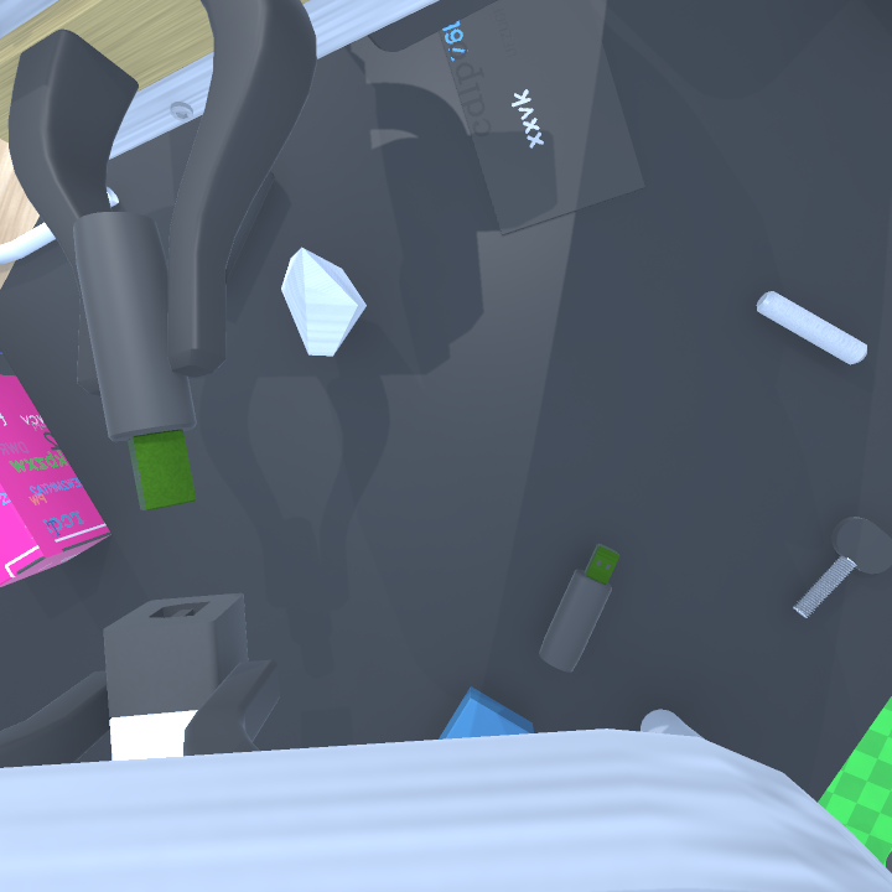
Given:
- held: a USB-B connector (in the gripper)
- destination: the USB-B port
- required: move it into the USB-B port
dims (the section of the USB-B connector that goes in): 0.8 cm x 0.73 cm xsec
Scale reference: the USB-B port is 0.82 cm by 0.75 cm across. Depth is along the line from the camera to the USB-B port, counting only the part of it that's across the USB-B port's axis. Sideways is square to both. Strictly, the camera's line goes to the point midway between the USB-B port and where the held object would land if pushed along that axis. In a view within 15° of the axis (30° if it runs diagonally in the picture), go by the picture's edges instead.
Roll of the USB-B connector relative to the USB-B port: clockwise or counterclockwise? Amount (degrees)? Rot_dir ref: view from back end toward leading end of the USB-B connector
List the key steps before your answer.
Across its leading end, its midline runs from (143, 510) to (190, 501)
Matched to the USB-B port, that would run from (145, 510) to (189, 501)
So it's rolled about 33° counterclockwise
Final answer: Counterclockwise, 33 degrees

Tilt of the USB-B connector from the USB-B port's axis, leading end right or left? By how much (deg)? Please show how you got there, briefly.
Leading end at (167, 506)
30 mm back along its center line: (134, 326)
If it were straight, that would be at (155, 324)
The difference has a component of 21.1 px left
At about 6.75 px/mm, that's 21.1 / 6.75 = 3.1 mm
Its back end leans asin(3.1 / 30) = 6° that way, so its leading end points right
Final answer: Right, 6 degrees

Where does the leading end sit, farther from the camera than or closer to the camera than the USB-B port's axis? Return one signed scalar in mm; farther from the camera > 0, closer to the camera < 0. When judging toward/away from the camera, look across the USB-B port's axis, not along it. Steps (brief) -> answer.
Leading end at (167, 506), USB-B port at (179, 610)
Gap along the axis ≈ 17.1 mm
Pushed straight in, it lands at (174, 609)
Its miss has a component of 1.5 px farther from the camera
Scale that way ≈ 1.4 px/mm
Offset = 1.5 / 1.4 = 1.1 mm
Final answer: 1.1

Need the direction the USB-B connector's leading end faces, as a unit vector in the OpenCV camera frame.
[0.18, 0.98, 0.01]

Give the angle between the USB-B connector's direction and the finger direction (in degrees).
14 degrees

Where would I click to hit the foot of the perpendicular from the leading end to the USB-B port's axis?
(171, 506)

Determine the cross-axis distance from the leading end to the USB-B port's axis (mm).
1.2 mm
